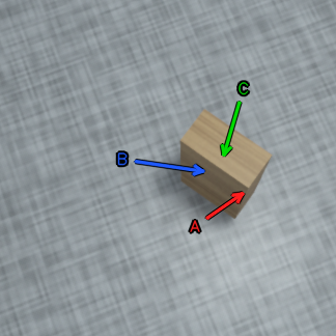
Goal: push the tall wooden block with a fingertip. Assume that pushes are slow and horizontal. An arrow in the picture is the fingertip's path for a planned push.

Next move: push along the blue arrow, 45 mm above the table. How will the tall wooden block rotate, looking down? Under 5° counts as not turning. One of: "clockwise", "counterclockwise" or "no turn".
no turn
